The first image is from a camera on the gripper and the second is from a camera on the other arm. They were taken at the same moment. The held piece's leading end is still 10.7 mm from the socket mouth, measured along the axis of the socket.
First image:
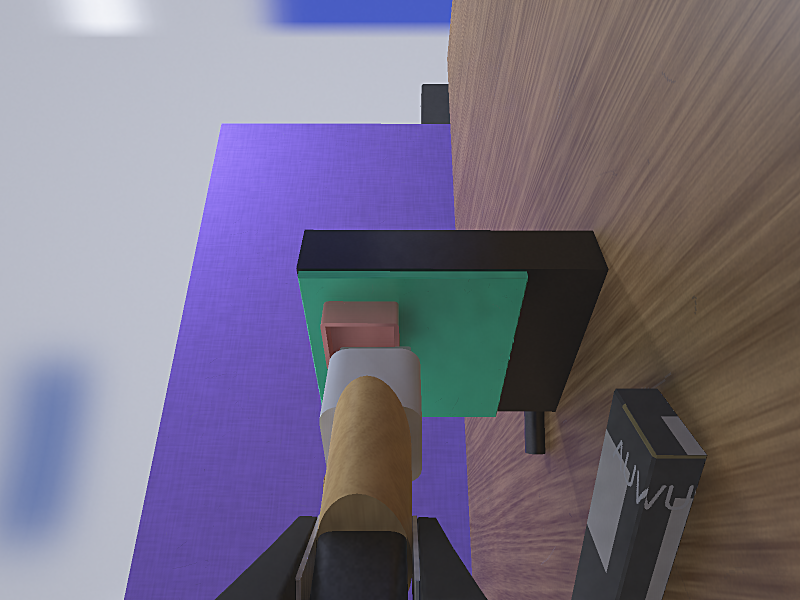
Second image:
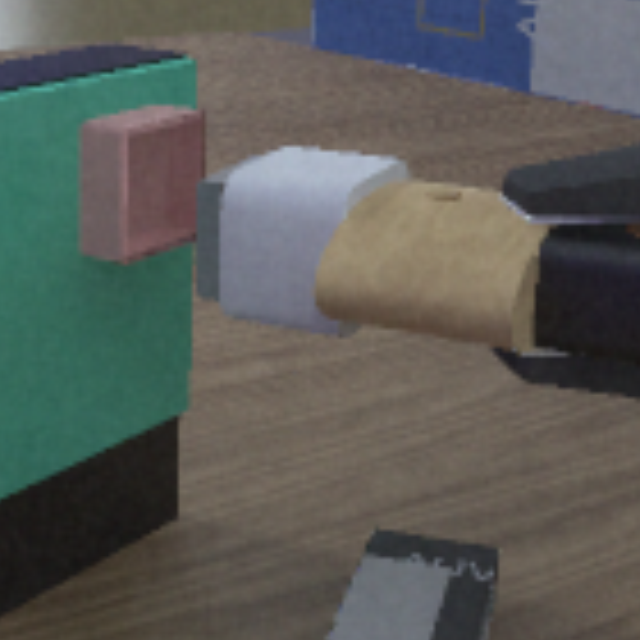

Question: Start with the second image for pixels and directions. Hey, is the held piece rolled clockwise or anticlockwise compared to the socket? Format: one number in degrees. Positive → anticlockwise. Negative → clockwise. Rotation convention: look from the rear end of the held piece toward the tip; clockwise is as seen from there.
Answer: +1

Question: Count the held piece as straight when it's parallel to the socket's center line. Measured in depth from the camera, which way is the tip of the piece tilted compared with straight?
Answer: Toward the camera

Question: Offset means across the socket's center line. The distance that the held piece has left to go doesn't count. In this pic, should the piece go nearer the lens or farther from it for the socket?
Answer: Nearer

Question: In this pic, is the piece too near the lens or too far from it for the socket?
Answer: Too far

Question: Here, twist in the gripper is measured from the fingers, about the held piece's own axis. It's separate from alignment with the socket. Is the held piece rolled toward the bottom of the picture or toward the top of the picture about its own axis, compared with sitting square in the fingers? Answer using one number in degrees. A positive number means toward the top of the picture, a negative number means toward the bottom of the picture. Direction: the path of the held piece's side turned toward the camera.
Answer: -1

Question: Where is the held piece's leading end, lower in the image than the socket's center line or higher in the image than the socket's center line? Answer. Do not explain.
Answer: Lower

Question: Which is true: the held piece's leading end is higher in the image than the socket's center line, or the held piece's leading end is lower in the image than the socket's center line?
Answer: Lower

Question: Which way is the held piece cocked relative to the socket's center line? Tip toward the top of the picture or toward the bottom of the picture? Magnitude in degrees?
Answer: Down, 3°

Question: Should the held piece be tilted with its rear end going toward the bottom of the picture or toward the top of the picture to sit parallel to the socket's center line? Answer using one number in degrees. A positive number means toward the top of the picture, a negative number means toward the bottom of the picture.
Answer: -3

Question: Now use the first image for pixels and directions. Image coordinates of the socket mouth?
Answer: (361, 348)

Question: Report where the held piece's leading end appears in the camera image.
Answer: (377, 371)

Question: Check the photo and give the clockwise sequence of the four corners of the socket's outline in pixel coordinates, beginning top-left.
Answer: (325, 326), (394, 326), (394, 368), (331, 368)

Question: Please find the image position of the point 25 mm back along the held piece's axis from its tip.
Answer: (373, 439)

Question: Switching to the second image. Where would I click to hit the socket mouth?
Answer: (164, 186)

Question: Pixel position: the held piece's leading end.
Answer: (222, 224)

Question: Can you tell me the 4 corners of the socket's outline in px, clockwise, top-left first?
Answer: (127, 136), (201, 118), (198, 232), (126, 256)

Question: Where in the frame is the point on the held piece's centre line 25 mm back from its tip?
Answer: (359, 244)

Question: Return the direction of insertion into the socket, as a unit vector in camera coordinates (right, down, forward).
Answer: [-0.79, -0.18, 0.58]

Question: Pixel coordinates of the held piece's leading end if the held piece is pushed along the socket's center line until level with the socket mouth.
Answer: (172, 214)

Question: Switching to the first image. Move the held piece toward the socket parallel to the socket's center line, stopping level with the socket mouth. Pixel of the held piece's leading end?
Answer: (378, 343)

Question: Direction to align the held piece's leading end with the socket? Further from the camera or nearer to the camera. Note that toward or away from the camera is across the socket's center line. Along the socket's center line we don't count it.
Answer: Further

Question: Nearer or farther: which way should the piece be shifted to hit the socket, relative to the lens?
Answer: Farther
